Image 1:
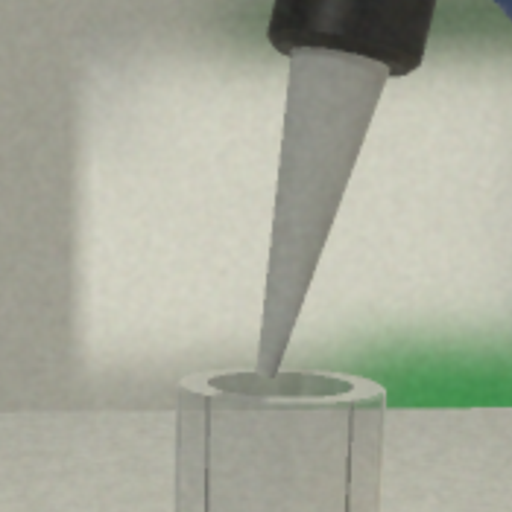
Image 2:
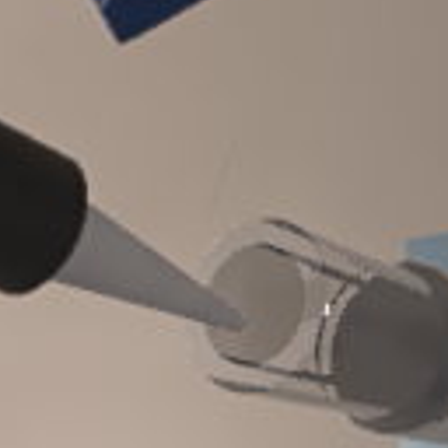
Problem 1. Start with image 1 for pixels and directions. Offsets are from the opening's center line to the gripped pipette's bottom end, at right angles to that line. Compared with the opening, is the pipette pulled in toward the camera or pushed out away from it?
Pushed out

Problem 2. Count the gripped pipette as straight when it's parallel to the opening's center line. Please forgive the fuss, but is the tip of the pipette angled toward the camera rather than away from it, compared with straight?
Yes

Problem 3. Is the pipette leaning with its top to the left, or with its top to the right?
Top to the right

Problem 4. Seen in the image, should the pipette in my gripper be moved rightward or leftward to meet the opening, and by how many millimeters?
Rightward, 1.5 mm

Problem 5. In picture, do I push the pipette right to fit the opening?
Yes

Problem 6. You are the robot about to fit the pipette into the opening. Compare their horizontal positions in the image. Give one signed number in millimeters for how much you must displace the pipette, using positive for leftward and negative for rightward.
-1.5 mm
